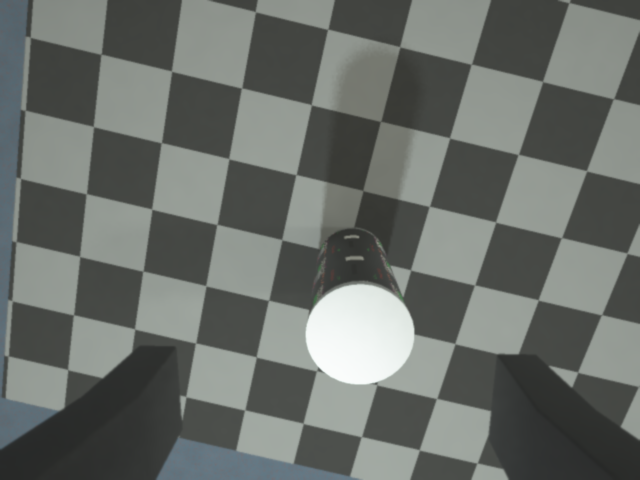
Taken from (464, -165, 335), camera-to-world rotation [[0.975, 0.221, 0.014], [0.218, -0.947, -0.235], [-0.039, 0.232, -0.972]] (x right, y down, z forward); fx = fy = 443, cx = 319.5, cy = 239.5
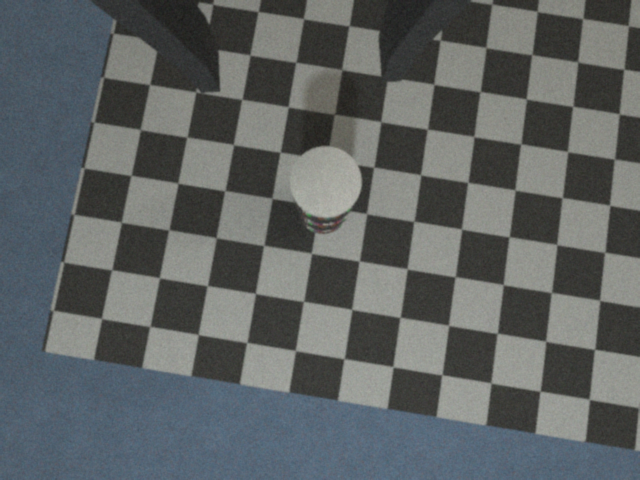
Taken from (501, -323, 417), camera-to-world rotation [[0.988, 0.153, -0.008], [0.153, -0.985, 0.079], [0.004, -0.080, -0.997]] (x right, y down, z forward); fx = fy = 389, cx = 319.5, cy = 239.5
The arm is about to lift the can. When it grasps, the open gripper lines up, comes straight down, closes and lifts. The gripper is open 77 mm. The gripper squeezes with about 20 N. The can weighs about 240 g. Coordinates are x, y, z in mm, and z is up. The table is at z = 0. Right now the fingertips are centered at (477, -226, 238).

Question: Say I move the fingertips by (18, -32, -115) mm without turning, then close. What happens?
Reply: It's held firmly, and lifts cleanly.

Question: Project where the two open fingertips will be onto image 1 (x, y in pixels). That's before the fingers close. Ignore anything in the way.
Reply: (282, 326) and (431, 329)

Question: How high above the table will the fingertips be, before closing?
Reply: 123 mm

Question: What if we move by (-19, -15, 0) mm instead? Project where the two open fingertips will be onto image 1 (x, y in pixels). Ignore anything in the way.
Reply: (97, 425) and (398, 434)

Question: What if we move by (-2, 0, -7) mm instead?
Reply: (180, 374) and (474, 381)
